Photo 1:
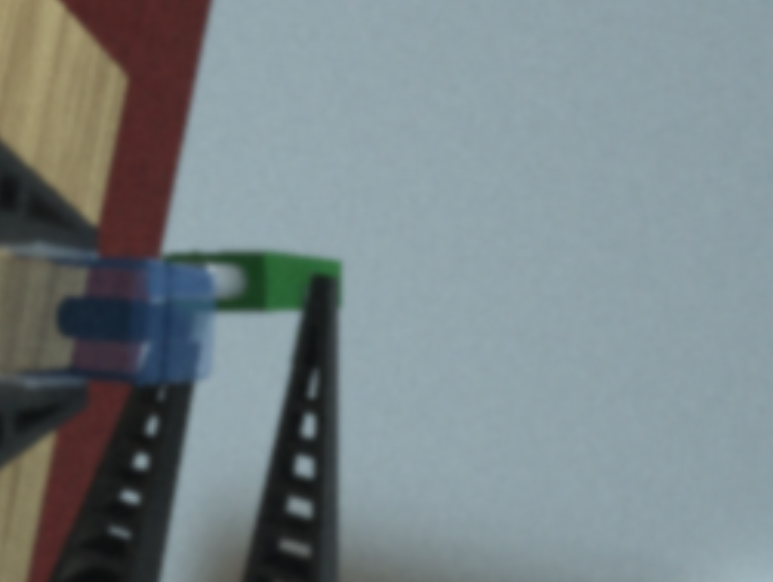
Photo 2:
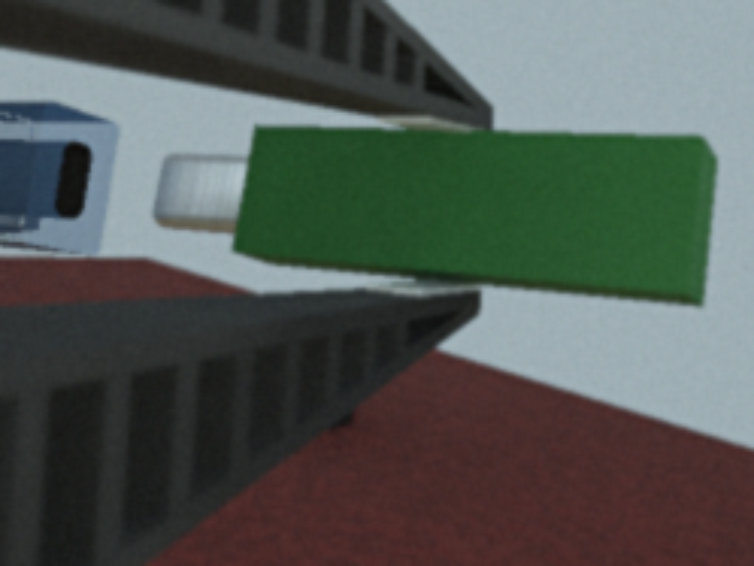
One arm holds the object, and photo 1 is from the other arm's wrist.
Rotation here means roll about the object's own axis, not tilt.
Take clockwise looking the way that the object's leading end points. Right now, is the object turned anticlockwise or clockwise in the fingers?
clockwise

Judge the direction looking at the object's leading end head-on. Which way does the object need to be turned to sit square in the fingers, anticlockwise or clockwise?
clockwise

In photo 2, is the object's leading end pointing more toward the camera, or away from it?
away

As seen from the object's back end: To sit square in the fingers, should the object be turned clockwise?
no

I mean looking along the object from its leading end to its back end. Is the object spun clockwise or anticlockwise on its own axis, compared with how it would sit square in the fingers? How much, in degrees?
anticlockwise, 12 degrees
